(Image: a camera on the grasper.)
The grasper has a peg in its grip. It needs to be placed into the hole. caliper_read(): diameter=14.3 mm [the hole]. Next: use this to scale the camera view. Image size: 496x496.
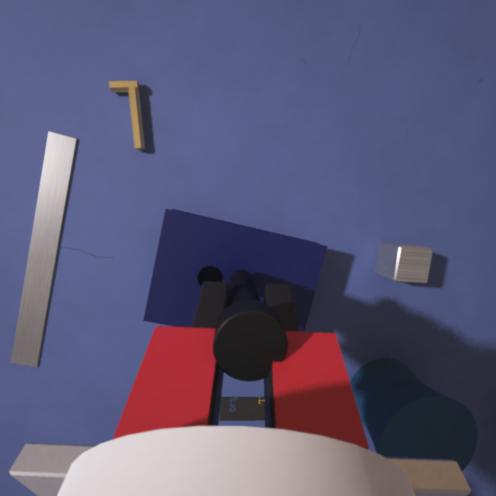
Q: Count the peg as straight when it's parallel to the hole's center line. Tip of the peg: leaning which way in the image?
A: Right
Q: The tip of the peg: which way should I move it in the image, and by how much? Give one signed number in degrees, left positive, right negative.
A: 2°
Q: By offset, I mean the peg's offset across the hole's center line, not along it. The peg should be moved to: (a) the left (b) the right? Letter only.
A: a
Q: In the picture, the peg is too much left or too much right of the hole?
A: Too much right
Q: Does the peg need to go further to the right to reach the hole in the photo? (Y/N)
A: N
